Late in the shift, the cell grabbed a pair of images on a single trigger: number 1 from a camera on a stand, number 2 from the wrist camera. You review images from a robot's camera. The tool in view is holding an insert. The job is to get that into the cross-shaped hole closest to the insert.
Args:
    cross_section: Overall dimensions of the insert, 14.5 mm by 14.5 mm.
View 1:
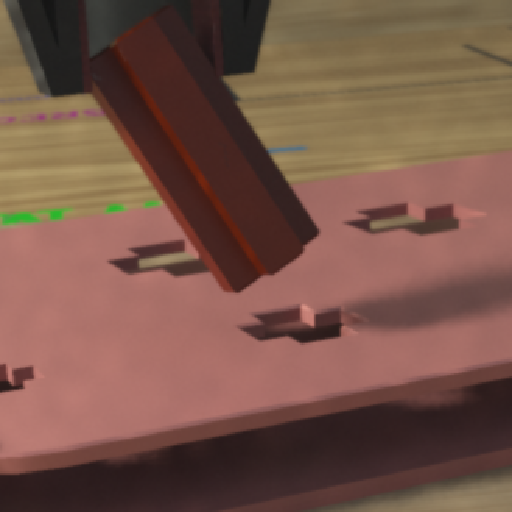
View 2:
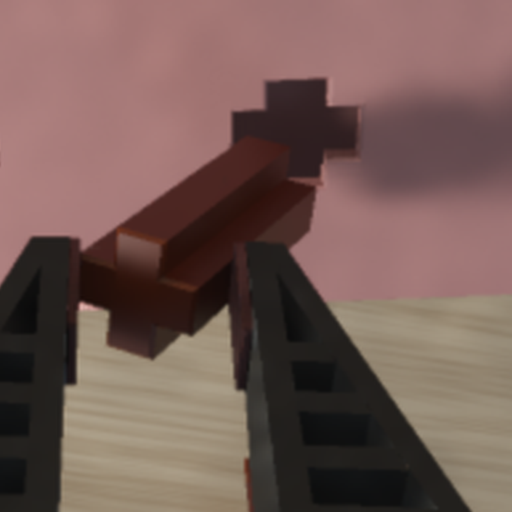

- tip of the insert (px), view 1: [273, 264]
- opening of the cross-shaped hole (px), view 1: [301, 323]
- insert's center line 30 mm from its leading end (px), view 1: [152, 82]
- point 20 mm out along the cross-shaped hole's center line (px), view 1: [297, 185]
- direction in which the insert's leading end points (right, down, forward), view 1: [0.57, 0.81, 0.15]
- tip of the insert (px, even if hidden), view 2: [261, 194]
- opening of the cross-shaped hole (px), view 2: [296, 136]
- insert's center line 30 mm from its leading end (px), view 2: [162, 273]
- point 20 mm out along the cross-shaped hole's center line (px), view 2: [309, 226]
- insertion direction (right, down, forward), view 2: [0.03, -0.70, 0.71]
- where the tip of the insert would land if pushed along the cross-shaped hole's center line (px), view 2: [257, 150]
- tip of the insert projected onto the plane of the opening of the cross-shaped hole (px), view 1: [275, 332]
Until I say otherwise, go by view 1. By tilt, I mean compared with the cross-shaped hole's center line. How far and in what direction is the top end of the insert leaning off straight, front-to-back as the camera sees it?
3° away from the camera
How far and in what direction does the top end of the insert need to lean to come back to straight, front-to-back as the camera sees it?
3° toward the camera
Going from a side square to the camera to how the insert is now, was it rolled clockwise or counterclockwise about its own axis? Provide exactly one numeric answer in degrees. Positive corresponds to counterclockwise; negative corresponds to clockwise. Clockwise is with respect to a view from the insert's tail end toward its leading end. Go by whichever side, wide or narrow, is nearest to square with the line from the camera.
14
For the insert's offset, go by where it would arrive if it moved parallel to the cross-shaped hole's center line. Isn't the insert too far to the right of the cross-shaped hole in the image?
No
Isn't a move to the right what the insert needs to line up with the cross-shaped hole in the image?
Yes
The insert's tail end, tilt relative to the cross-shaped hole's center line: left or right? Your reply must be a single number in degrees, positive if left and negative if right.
31
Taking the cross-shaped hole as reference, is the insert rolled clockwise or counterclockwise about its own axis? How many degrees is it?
clockwise, 5 degrees
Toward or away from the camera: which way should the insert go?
Away from the camera
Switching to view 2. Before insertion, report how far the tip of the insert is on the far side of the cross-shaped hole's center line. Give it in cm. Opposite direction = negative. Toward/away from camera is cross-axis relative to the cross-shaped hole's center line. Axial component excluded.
0.13
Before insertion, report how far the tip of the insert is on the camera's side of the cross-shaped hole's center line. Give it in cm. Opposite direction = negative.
-0.13
